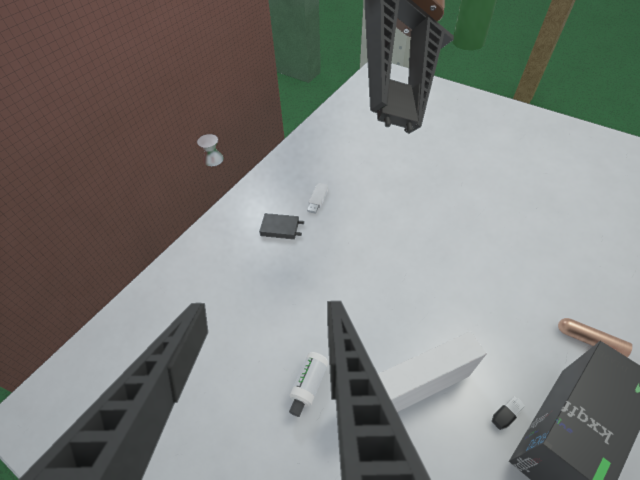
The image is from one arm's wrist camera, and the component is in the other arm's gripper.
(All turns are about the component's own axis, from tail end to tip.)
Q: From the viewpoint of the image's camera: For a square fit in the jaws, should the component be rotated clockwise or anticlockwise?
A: clockwise
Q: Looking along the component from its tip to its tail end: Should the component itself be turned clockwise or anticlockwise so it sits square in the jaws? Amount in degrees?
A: 17° clockwise
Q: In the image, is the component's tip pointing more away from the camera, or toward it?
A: toward
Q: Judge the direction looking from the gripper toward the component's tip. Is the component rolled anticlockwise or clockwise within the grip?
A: clockwise
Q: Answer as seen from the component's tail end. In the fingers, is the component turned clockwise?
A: yes
